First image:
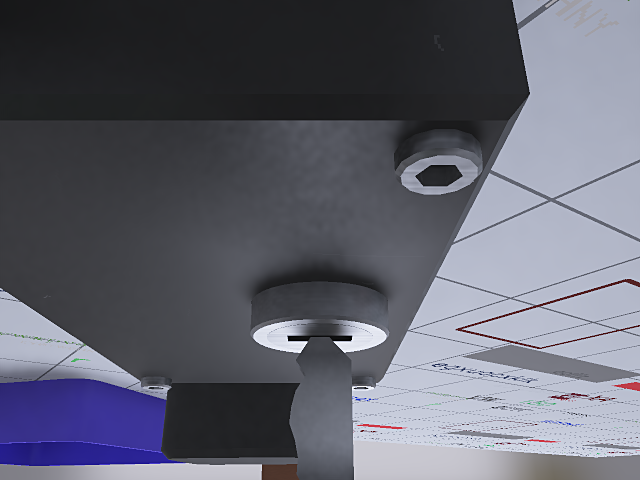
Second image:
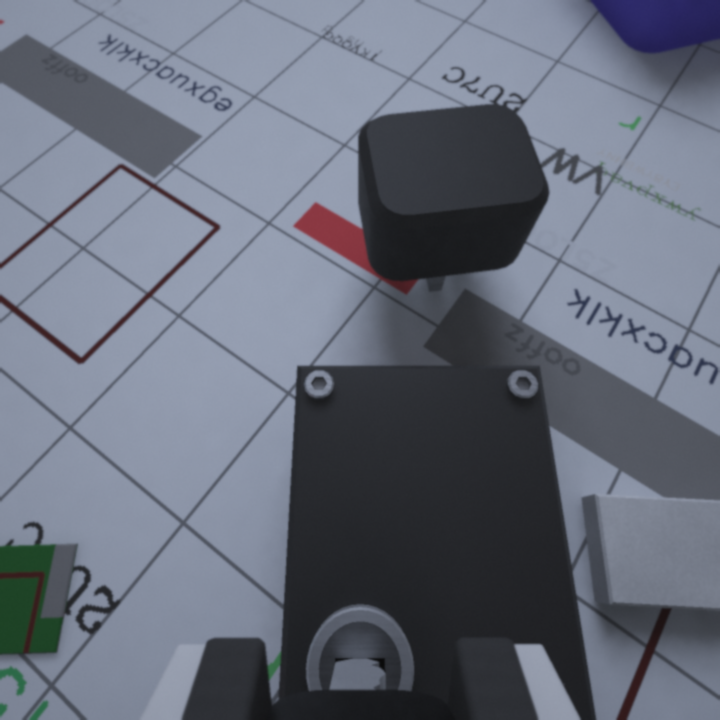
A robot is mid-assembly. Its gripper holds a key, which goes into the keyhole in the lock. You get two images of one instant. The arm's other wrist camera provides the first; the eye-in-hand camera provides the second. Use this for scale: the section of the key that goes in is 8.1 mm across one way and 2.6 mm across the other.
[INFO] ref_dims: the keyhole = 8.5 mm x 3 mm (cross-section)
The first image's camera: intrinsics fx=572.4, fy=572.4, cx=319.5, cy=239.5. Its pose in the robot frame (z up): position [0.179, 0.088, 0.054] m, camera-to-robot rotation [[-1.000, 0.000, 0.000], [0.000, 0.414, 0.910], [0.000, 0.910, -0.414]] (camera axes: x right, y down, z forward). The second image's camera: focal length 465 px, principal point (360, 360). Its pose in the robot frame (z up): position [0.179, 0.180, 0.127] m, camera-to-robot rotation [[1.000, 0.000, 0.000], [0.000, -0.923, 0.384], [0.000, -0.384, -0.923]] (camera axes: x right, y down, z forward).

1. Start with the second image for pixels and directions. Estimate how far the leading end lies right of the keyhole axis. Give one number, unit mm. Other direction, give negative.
0.0
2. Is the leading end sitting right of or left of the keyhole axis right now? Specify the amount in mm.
0.0 mm
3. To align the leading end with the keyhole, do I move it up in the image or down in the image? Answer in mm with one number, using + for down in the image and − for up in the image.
0.2
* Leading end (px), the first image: (319, 339)
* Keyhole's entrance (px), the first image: (319, 338)
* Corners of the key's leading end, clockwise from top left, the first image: (310, 337), (329, 337), (328, 342), (311, 342)
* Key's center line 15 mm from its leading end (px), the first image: (319, 460)
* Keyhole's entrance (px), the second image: (360, 668)
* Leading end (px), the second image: (360, 667)
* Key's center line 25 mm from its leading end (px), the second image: (360, 714)
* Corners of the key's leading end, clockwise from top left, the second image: (352, 658), (367, 658), (367, 676), (352, 676)
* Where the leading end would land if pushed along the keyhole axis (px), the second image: (360, 667)
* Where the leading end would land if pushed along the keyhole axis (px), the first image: (319, 338)
